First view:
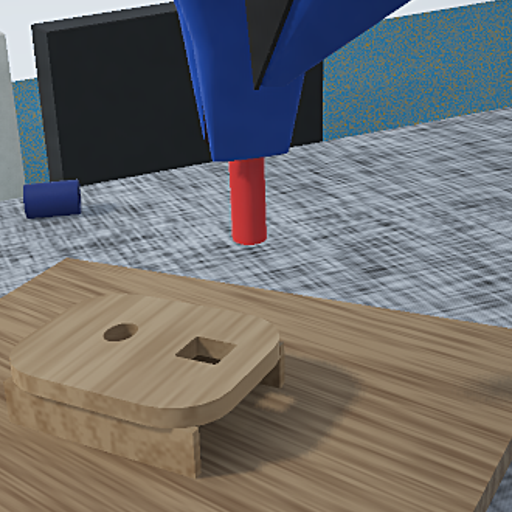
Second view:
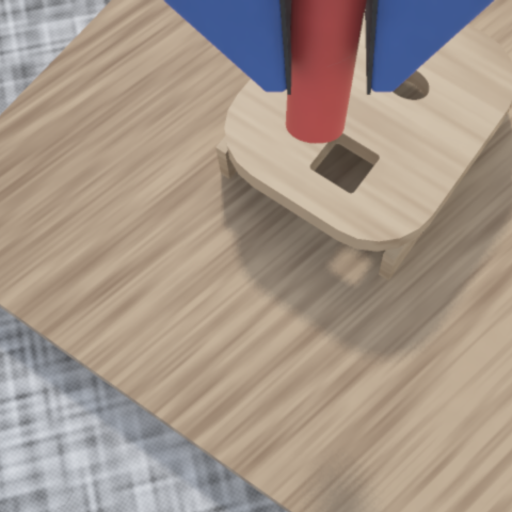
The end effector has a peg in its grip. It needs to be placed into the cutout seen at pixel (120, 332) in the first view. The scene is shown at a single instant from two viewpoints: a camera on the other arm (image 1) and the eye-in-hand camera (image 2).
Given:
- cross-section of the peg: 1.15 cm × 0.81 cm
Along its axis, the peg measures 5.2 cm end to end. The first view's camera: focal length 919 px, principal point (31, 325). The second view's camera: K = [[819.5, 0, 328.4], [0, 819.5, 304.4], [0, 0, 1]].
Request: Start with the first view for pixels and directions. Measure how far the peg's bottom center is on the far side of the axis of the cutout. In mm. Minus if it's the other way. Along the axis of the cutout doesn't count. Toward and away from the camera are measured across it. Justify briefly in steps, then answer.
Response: The first view: bottom at (249, 237), cutout at (120, 332)
The second view: bottom at (315, 125), cutout at (406, 82)
Let g be the gap along the axis, d the offset away from the first view's camera, and s the offset to the right in the first view
s ≈ 35.1 mm
In the first view it looks 20.2 mm out along the axis: 0.9 g + 0.44 d - 0.03 s = 20.2
In the second view it looks -15.7 mm across the axis (right is positive): 0.99 d + 0.14 s = -15.7
Solving: g = 33.8 mm, d = -20.8 mm
Answer: -20.8
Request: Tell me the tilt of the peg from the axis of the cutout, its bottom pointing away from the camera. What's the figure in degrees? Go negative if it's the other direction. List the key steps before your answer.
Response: If it were straight, the peg would be seen about 69° from end-on
It's seen about 72° from end-on
Its top leans 72 - 69 = 3° farther from the camera, so its bottom points closer to the camera
Answer: -3
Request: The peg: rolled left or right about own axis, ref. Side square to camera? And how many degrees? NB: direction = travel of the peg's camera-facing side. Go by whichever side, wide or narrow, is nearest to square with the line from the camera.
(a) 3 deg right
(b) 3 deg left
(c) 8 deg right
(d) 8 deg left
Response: c
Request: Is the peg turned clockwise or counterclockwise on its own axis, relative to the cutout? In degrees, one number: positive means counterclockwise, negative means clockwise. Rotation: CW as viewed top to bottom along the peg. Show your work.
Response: Across its bottom, its midline runs from (232, 239) to (266, 235)
Matched to the cutout, that would run from (234, 236) to (264, 239)
So it's rolled about 34° counterclockwise
Answer: +34
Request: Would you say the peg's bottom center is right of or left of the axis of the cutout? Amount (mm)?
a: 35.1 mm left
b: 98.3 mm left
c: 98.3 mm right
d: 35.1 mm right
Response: d
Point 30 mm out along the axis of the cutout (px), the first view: (111, 234)
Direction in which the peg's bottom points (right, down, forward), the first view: [0.13, 0.92, 0.38]
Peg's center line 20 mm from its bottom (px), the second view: (322, 61)
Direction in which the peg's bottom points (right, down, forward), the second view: [-0.08, 0.34, 0.94]
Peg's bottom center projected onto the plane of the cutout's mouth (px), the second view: (313, 204)
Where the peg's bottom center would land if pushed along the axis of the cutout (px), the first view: (252, 359)
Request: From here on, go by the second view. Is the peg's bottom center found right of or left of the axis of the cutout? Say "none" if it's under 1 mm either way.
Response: Left
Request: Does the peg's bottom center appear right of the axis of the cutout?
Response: No
